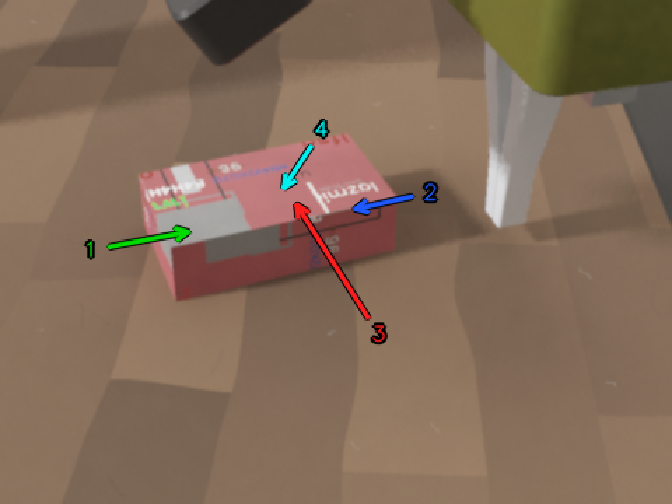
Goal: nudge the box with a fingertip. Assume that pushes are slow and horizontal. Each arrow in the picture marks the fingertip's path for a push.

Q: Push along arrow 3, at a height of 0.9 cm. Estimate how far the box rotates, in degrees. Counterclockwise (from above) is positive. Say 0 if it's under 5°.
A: 29
